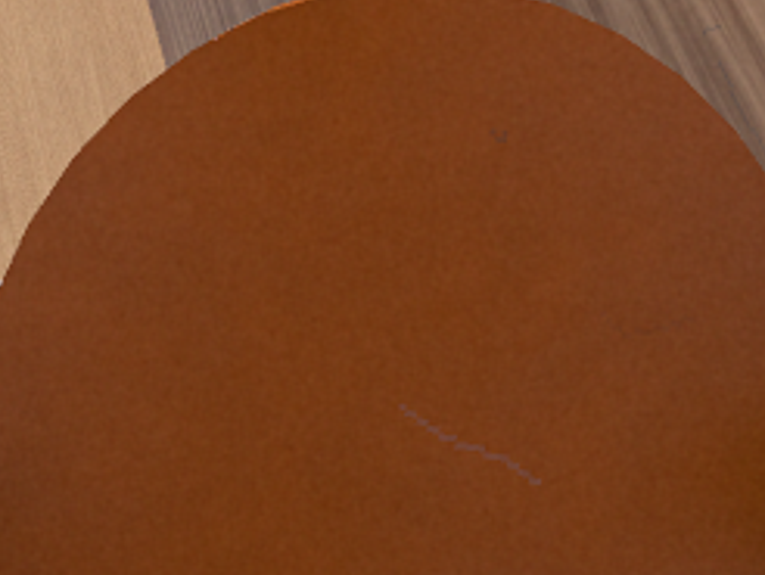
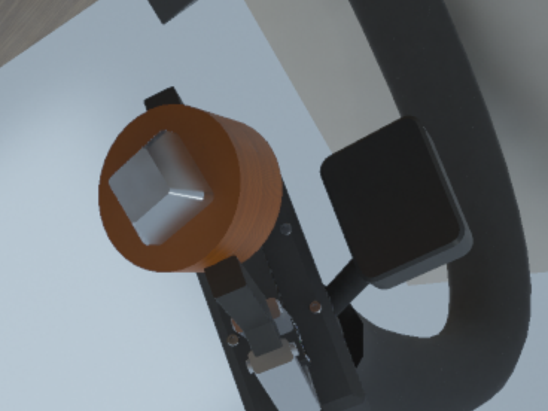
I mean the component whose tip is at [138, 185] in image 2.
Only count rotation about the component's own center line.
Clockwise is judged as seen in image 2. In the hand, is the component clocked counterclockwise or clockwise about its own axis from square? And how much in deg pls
counterclockwise, 8°
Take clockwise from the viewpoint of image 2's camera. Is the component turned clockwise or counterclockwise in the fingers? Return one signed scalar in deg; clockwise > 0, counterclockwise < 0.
-8
